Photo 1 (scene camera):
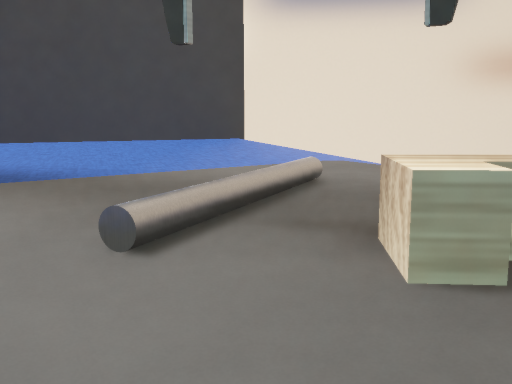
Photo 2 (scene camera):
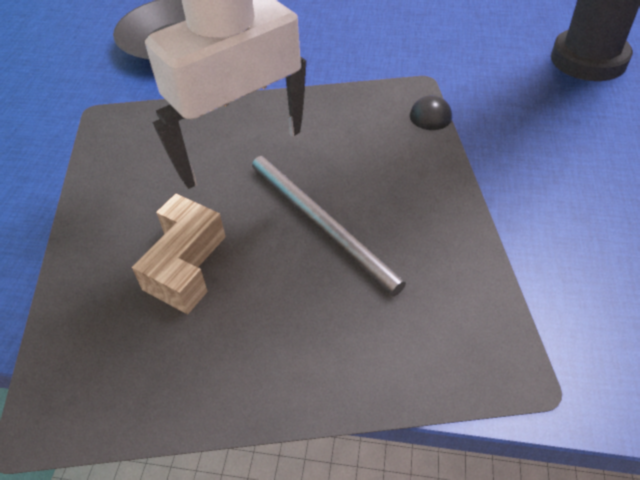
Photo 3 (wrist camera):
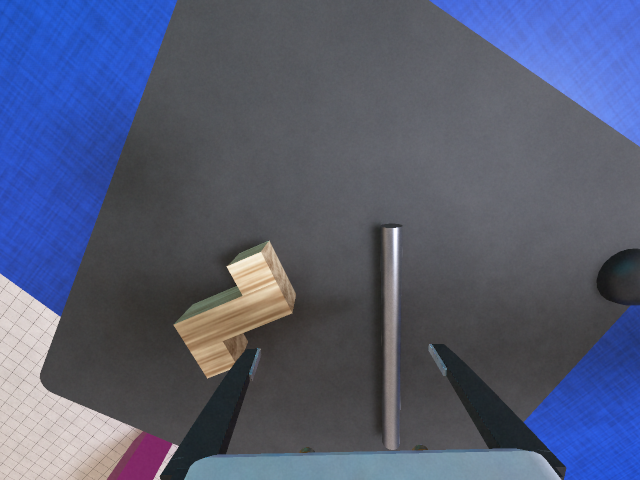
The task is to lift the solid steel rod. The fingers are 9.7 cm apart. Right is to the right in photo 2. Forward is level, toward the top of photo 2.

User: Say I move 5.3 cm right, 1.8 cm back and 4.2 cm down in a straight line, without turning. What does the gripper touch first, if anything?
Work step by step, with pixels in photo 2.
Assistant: Path of the gripper's tip: [245, 159] to [308, 205]
Height above the table: 7.7 cm to 3.5 cm
Nothing is in the way.
Answer: Nothing
